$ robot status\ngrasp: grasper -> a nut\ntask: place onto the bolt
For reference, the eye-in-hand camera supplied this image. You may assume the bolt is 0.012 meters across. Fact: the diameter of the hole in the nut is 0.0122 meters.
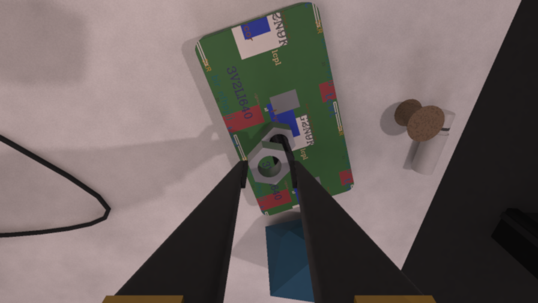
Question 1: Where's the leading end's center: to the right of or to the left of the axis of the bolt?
left

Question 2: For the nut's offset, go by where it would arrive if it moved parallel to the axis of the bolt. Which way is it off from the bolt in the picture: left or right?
Left
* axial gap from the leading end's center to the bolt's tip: 0.8 mm
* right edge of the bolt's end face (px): (294, 158)
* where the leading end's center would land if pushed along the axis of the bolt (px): (267, 157)
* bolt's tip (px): (284, 161)
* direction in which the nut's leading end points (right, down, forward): [-0.11, -0.39, 0.91]

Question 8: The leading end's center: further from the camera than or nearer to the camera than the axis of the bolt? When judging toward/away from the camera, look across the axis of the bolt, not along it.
nearer

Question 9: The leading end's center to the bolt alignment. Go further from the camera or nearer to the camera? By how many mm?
4.9 mm further

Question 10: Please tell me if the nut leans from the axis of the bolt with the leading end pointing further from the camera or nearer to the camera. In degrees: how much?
4° further

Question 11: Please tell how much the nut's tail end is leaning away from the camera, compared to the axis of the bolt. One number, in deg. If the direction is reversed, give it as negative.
-4
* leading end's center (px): (267, 158)
